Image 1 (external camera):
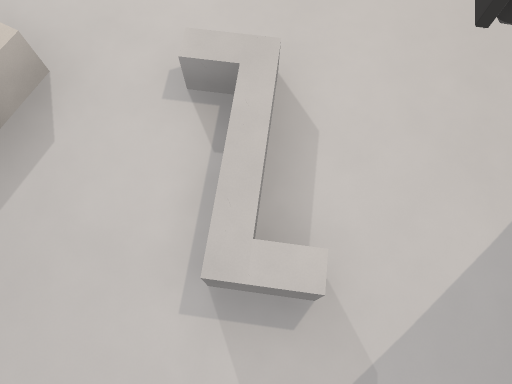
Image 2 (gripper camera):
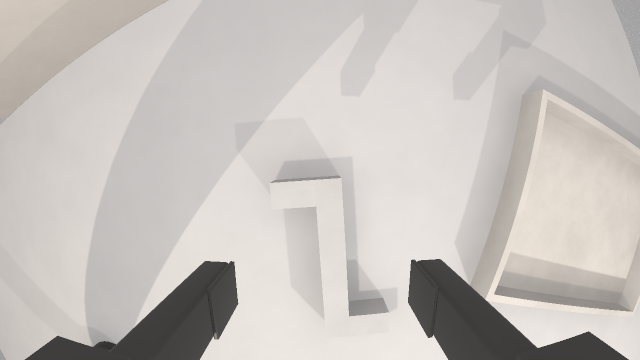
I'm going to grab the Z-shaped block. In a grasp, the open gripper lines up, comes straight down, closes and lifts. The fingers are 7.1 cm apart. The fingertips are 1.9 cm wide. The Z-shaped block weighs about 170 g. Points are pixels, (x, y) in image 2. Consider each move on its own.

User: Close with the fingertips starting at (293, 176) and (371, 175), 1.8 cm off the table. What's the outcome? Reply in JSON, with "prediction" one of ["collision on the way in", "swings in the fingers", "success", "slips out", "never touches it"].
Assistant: {"prediction": "collision on the way in"}

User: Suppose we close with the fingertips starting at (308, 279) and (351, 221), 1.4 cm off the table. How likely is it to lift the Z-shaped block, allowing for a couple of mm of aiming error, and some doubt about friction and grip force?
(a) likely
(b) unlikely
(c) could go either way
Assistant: c

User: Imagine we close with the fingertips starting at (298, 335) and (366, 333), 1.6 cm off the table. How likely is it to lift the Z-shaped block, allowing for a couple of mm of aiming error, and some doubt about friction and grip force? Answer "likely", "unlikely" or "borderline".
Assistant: unlikely
